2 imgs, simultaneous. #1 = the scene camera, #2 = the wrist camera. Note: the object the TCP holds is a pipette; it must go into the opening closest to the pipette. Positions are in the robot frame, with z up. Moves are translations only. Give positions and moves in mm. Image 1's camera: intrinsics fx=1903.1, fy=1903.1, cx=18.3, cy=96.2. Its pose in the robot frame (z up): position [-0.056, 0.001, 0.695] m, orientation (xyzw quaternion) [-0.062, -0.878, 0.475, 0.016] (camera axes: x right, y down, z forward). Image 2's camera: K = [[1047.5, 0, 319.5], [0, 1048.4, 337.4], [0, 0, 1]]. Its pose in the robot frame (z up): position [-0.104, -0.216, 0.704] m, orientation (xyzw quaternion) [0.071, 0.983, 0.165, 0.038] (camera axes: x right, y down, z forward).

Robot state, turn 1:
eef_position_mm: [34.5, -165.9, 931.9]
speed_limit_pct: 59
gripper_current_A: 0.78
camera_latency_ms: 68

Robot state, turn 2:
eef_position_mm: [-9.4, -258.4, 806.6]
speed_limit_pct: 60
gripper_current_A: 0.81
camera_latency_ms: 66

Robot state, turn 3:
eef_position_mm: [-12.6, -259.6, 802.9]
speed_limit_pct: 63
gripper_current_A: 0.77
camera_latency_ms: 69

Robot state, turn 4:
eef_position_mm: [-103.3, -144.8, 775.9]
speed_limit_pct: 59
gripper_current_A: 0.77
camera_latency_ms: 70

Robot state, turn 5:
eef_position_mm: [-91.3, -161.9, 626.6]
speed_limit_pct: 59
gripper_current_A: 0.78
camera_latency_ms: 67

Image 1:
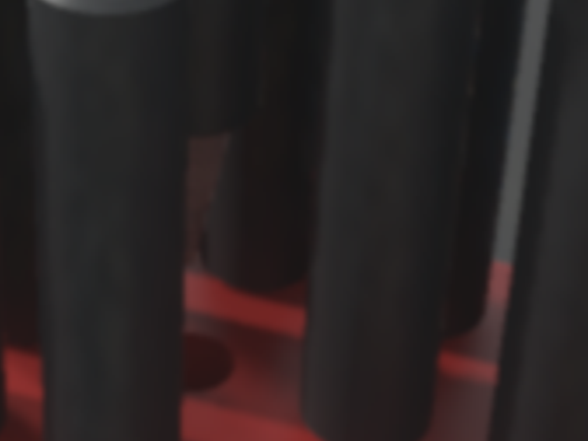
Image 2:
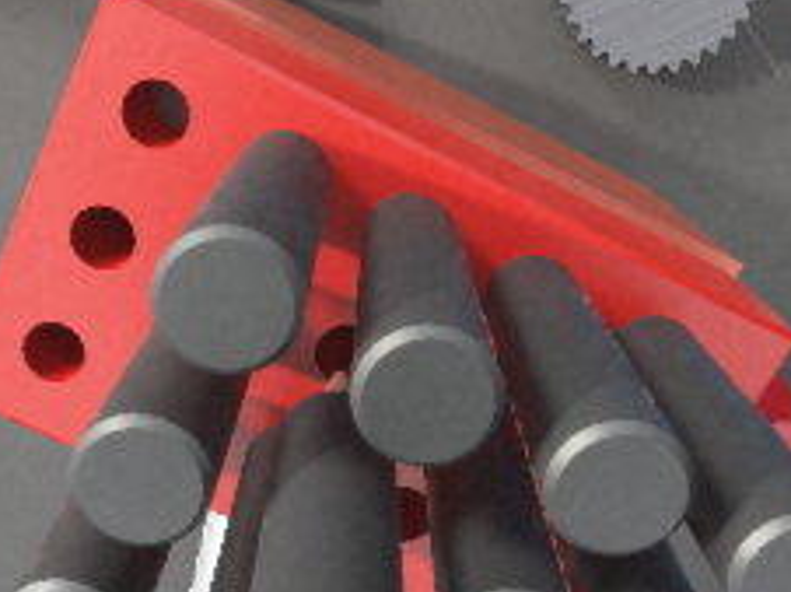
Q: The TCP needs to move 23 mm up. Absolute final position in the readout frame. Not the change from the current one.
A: [-91.3, -161.9, 649.6]
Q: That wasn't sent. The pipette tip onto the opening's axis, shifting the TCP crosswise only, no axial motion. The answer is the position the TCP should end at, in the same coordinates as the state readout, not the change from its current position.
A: [-91.7, -160.3, 626.6]
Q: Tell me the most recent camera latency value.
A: 67 ms
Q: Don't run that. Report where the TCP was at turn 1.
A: [34.5, -165.9, 931.9]
